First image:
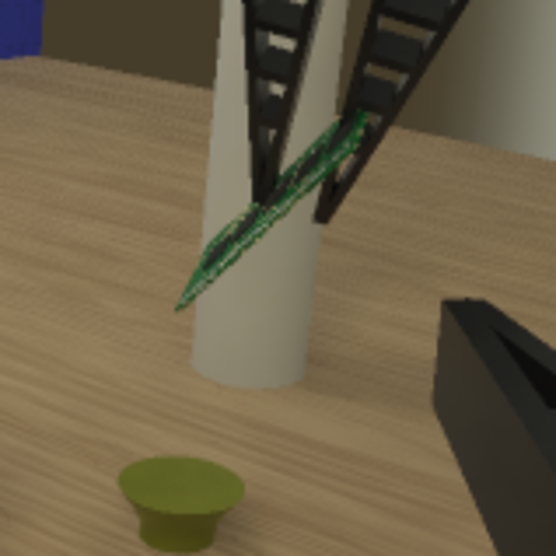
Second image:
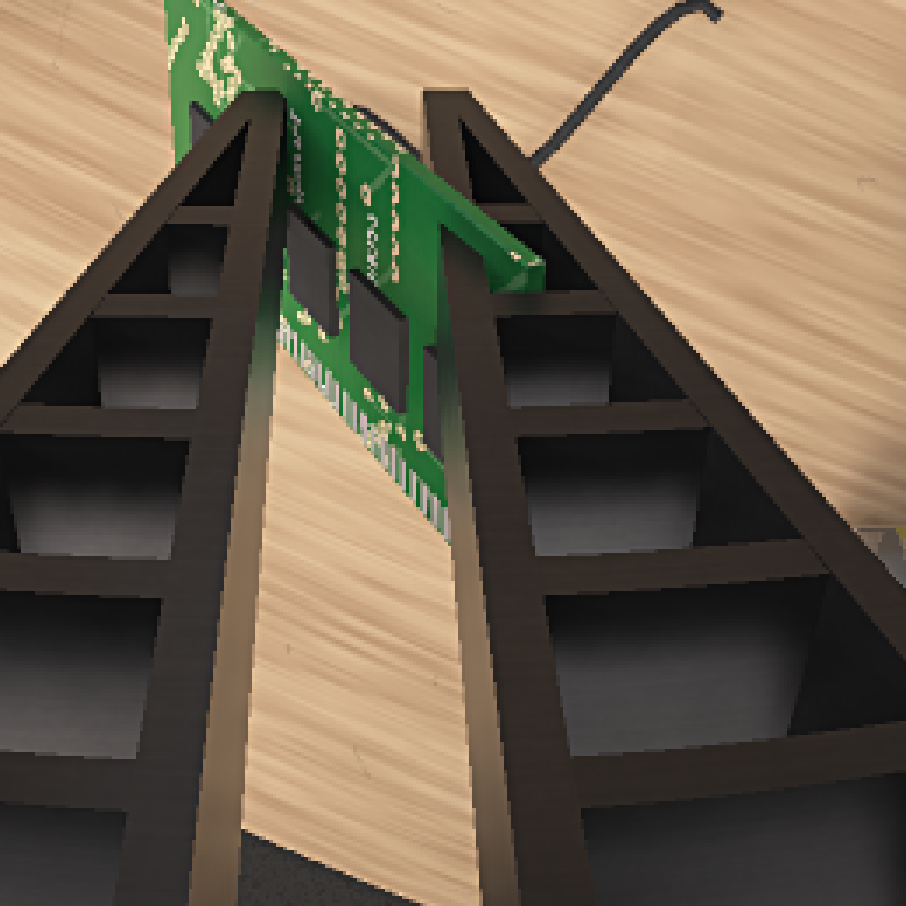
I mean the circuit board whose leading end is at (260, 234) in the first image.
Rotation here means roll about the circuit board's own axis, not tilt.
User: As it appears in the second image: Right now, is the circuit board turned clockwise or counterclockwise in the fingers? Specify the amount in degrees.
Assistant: 26° counterclockwise
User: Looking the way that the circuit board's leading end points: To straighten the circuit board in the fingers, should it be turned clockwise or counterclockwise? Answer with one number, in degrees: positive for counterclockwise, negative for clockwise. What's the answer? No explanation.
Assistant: -26
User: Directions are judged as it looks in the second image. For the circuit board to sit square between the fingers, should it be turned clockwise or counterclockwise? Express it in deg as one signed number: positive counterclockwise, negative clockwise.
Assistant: -26
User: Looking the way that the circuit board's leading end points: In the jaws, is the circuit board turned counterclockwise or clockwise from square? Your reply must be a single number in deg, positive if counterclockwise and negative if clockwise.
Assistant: +26
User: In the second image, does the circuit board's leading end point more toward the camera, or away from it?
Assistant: away
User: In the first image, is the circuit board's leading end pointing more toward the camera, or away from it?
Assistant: toward
